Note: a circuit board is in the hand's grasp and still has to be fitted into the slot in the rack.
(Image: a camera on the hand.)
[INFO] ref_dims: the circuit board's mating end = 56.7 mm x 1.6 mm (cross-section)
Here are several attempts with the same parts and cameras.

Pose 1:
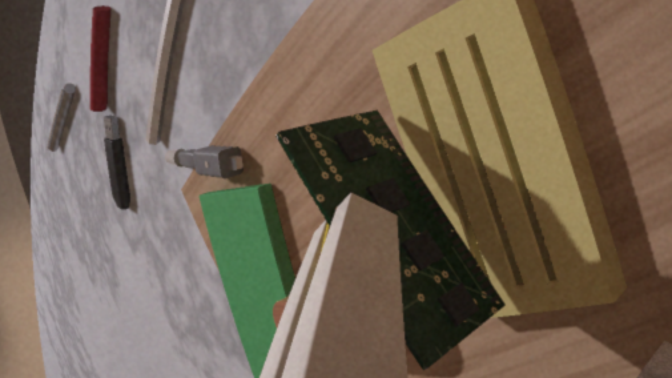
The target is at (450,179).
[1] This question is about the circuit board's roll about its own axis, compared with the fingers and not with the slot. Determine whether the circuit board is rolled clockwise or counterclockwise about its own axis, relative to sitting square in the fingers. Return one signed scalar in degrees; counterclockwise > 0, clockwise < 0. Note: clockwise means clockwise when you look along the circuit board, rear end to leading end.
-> 0

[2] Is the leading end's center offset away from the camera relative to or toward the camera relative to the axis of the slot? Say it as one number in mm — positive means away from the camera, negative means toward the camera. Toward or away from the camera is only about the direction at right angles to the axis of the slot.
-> 4.4

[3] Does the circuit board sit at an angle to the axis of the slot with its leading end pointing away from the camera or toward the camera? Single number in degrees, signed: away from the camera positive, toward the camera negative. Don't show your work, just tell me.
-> 2

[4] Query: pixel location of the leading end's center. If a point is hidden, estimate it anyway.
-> (438,206)

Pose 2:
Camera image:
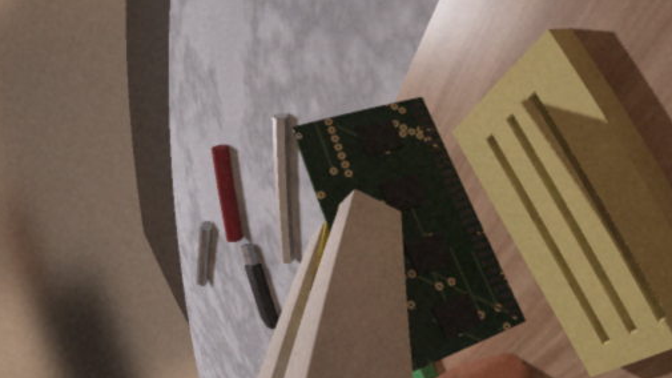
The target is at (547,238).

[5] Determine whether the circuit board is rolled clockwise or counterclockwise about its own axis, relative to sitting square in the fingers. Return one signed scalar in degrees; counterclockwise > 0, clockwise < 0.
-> -2

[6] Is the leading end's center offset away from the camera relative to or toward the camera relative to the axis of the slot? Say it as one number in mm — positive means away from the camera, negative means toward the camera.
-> 1.5

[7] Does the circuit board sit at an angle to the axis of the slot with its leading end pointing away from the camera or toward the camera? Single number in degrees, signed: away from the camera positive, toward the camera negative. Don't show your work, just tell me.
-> -12

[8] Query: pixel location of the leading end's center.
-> (470,204)

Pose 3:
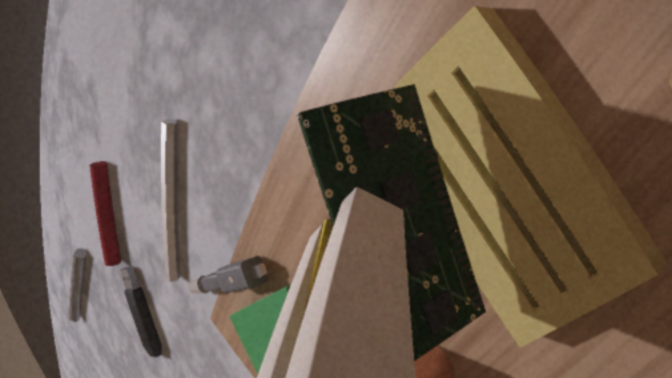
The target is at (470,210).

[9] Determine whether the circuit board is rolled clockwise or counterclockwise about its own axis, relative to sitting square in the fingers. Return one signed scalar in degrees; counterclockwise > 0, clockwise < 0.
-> -22

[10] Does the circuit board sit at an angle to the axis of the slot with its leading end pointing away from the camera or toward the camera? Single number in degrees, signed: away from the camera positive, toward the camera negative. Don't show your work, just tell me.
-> -11

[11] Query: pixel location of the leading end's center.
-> (449,201)

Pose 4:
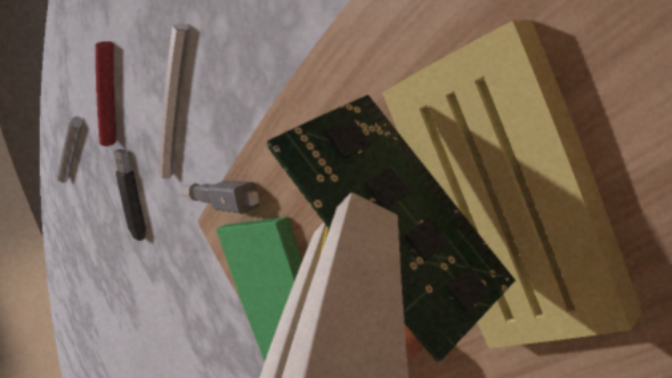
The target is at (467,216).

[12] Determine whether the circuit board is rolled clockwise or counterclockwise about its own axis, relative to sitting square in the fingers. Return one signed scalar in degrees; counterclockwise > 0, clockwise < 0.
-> 0

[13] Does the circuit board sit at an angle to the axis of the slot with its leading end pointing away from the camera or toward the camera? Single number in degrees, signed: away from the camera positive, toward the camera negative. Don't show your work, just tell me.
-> -3

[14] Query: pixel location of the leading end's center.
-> (439,187)

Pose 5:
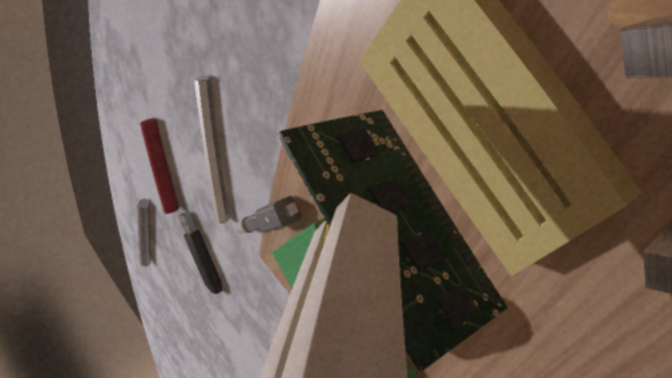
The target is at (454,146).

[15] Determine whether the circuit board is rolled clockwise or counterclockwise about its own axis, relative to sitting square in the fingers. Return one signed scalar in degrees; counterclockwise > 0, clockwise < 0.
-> 0

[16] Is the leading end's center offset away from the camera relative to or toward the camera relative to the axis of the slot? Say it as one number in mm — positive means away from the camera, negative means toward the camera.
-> -0.6

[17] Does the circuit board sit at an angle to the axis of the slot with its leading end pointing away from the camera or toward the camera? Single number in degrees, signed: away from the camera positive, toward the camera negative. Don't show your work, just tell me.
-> 8

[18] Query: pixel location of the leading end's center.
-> (441,207)

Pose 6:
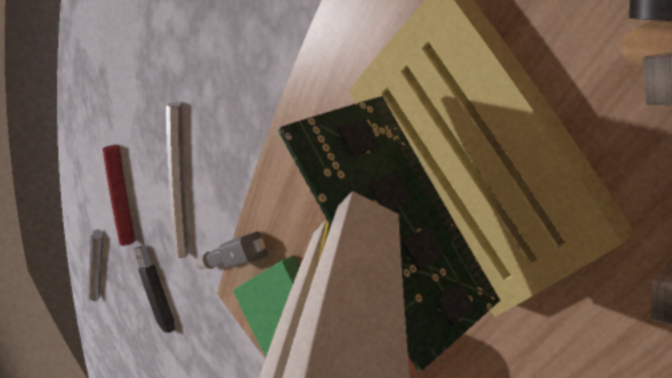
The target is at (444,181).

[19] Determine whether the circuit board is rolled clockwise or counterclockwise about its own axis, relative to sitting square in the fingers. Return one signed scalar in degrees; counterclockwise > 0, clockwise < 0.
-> -7

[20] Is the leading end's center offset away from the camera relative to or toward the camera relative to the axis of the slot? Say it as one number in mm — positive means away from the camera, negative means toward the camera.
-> -2.6

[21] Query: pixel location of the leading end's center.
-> (439,198)

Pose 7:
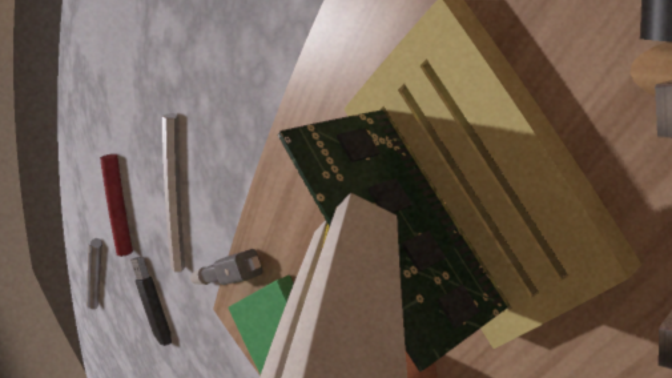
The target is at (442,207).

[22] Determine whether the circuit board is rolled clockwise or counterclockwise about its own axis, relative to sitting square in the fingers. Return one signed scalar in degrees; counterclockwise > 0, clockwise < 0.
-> 0

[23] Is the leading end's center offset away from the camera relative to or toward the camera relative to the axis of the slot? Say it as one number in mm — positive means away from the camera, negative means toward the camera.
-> 0.0

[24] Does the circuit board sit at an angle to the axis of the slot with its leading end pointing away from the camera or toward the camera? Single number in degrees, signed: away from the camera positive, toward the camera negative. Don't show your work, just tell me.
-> 0

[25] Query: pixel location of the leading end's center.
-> (441,207)

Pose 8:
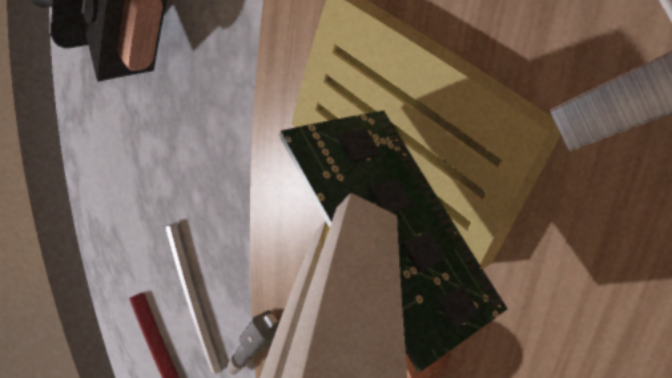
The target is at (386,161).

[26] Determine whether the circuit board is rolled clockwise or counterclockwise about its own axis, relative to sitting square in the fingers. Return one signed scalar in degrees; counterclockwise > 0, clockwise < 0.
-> 0

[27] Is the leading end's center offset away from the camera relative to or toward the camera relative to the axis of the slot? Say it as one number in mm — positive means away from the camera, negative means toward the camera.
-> -15.5

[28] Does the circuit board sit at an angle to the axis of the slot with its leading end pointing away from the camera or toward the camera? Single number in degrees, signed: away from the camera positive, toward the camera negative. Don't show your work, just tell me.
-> -1

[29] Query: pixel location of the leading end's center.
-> (442,208)
